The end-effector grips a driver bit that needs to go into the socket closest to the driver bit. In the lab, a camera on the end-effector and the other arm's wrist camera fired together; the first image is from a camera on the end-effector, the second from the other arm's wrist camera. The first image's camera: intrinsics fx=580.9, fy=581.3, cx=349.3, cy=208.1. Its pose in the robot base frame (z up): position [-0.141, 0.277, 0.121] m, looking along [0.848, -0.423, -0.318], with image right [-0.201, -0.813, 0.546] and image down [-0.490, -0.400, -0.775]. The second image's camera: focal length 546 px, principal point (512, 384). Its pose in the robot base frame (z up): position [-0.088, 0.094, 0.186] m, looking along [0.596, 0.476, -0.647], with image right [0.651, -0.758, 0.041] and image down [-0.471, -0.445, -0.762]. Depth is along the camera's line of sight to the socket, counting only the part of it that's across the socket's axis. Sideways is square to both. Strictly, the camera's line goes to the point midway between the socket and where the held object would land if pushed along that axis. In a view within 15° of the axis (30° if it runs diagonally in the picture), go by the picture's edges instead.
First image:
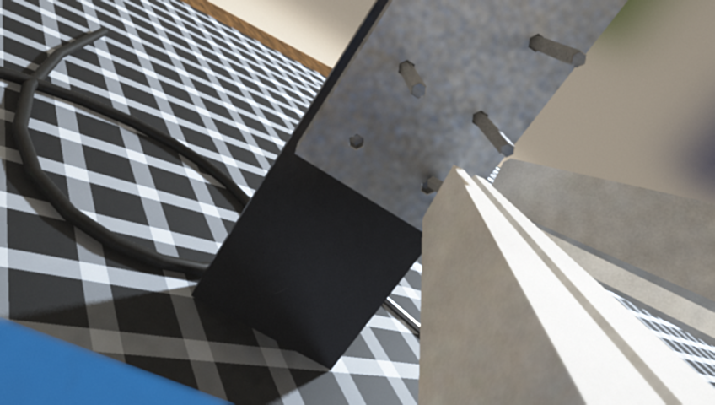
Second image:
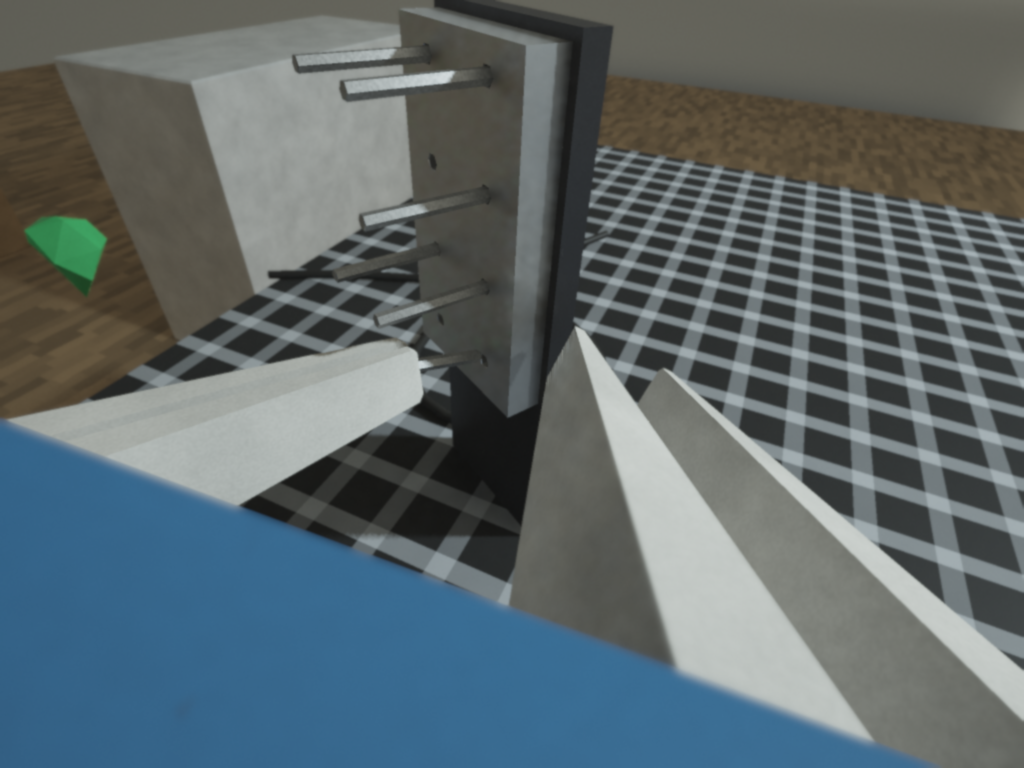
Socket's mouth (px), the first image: (428, 187)
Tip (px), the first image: (432, 182)
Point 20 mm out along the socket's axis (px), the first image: (437, 212)
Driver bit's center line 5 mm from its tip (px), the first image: (437, 185)
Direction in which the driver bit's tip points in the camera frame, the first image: [-0.10, -0.19, 0.98]
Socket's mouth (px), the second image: (483, 360)
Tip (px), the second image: (478, 355)
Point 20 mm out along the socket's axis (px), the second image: (425, 383)
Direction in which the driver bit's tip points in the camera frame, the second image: [0.80, -0.16, 0.58]
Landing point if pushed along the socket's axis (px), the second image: (483, 353)
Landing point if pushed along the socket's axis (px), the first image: (432, 180)

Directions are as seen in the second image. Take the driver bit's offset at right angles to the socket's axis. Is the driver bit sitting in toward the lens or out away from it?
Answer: in

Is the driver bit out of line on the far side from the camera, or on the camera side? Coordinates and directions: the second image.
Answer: On the camera side, 1 mm.

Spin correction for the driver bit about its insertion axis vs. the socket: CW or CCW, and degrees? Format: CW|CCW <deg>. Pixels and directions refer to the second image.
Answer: CW 7

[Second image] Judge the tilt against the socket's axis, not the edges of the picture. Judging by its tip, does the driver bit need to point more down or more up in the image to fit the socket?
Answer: up

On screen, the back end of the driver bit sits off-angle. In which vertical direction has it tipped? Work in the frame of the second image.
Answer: Up

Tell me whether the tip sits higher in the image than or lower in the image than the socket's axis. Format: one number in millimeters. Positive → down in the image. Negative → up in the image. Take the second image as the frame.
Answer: -2

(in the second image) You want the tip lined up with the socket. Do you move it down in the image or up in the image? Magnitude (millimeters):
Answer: 2 mm down

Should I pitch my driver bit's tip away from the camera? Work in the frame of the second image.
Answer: No.

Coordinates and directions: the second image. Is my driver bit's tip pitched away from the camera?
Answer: Yes.

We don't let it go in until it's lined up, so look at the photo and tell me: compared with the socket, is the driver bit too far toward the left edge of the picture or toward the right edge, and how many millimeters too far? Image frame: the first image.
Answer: Toward the right edge, 2 mm
